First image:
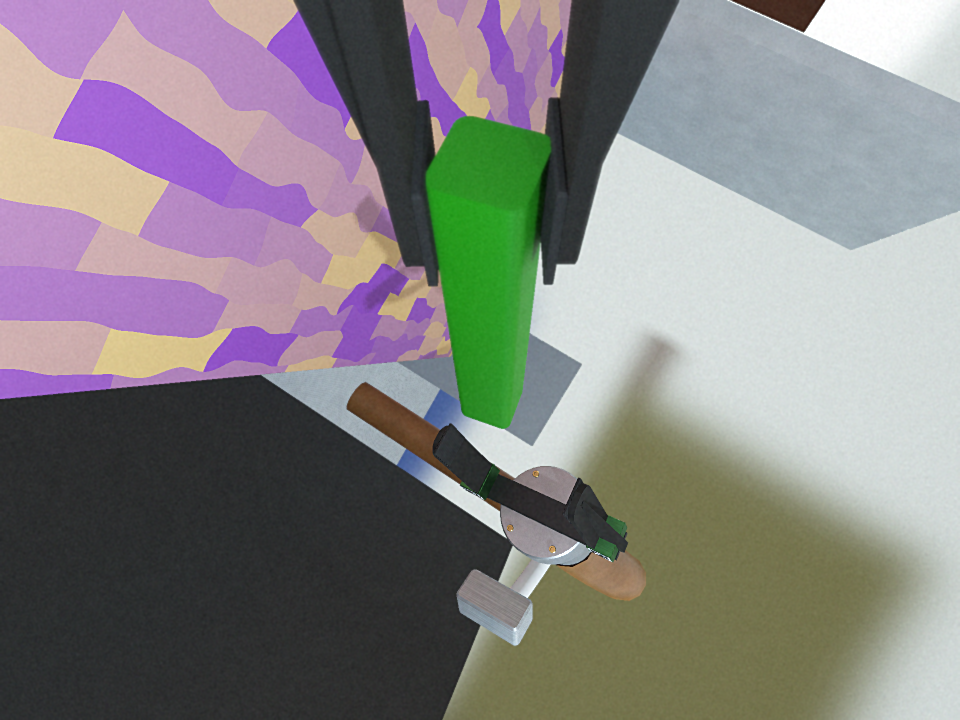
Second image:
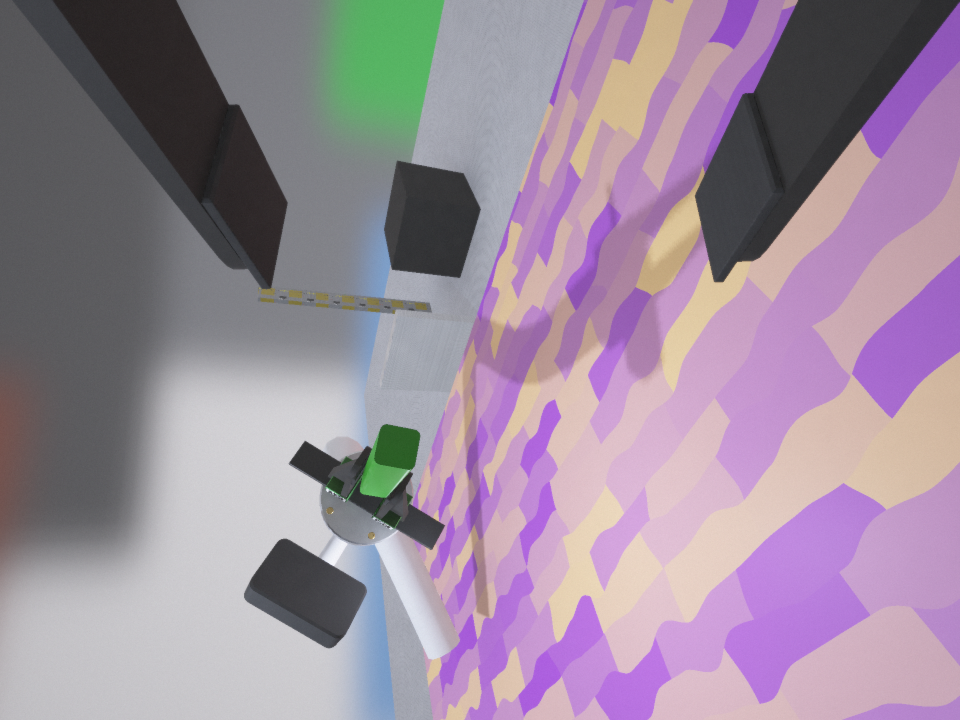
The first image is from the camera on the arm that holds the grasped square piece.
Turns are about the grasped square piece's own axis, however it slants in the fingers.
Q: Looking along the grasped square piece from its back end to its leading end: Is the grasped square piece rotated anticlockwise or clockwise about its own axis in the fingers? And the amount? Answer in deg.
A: 20.8° clockwise
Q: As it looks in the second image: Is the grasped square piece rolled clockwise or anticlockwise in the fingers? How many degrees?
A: 20.8° anticlockwise
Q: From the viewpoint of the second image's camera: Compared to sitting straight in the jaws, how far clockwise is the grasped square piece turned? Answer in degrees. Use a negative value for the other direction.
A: -20.8
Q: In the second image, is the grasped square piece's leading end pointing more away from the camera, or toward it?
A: toward
